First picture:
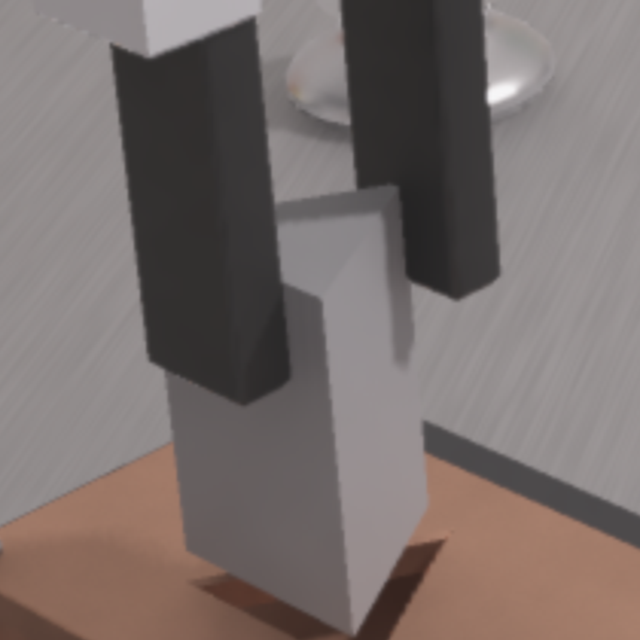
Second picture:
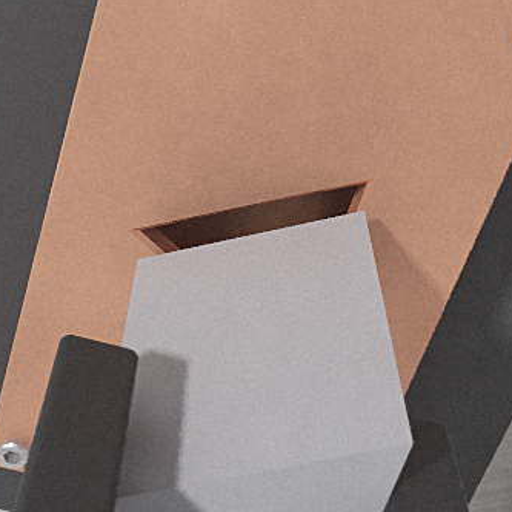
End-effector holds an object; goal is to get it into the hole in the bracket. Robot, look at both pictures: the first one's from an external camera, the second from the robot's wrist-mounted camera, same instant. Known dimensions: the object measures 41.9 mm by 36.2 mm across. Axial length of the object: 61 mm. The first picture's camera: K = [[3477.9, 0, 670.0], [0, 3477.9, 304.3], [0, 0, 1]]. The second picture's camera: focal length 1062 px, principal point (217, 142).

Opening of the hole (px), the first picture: (335, 593)
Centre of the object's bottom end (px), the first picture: (322, 563)
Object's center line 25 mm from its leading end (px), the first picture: (309, 431)
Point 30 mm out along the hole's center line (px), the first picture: (317, 436)
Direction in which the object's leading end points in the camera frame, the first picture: [0.04, 0.89, 0.46]
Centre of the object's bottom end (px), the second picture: (265, 291)
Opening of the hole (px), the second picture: (267, 265)
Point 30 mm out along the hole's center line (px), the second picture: (271, 365)
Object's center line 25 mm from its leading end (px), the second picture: (267, 375)
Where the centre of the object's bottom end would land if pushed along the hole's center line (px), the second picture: (264, 275)
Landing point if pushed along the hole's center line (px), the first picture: (325, 590)

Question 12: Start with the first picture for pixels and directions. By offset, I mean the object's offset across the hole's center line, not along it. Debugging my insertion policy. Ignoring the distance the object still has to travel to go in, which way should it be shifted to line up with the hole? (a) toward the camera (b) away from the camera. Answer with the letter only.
a

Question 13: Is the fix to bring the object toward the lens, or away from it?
Toward the lens, 1.7 mm.

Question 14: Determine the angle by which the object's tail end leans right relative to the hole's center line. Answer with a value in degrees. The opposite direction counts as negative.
1

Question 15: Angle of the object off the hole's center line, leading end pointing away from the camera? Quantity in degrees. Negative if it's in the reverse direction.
0

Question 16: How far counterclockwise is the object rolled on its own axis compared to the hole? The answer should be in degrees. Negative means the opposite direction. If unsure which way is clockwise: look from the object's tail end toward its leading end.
1
